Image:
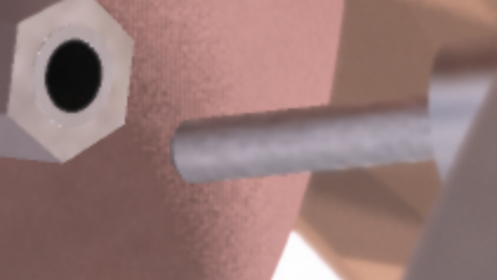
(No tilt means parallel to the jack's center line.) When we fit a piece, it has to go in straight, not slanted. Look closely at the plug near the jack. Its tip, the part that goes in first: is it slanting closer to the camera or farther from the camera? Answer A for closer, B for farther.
A
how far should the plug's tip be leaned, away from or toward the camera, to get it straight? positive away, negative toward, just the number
+12°
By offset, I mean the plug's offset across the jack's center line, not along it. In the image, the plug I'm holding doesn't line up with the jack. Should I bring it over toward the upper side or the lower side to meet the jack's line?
upper
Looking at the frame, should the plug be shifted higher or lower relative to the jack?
Higher
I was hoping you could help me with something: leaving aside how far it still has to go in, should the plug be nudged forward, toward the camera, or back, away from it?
forward
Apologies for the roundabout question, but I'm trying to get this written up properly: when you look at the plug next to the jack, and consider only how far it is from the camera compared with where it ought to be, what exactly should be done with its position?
Move it closer to the camera
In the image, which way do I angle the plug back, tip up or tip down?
Tip up
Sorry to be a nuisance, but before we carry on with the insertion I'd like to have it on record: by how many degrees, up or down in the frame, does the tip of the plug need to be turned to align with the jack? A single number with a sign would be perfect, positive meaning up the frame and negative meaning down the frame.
+11°
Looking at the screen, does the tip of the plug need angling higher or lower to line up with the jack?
Higher
